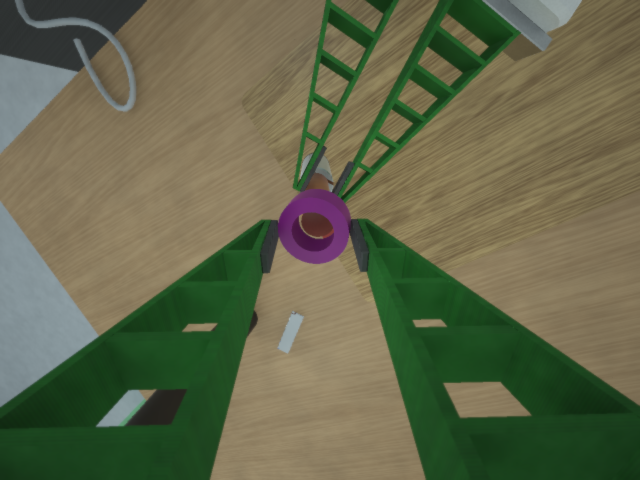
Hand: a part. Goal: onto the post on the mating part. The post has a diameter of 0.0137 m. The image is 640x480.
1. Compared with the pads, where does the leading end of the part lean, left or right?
Right
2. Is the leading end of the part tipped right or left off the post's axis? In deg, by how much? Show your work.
Leading end at (318, 220)
10 mm back along its center line: (313, 231)
If it were straight, that would be at (318, 231)
The difference has a component of 5.4 px left
At about 2.83 px/mm, that's 5.4 / 2.83 = 1.9 mm
Its tail end leans asin(1.9 / 10) = 11° that way, so its leading end points right
=> 11 degrees right
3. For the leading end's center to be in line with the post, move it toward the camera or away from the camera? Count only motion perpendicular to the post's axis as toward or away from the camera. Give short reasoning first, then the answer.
Leading end at (318, 220), post at (318, 221)
Gap along the axis ≈ 5.0 mm
Pushed straight on, it lands at (317, 216)
Its miss has a component of 5.5 px toward the camera
Scale that way ≈ 2.31 px/mm
Offset = 5.5 / 2.31 = 2.4 mm
=> Away
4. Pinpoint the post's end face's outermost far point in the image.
(318, 236)
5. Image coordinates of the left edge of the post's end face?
(301, 222)
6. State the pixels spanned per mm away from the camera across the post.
2.3
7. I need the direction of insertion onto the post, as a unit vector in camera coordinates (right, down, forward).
[-0.02, -0.44, 0.90]
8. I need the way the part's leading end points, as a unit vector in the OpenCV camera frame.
[0.17, -0.43, 0.88]
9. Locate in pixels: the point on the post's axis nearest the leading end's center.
(318, 226)
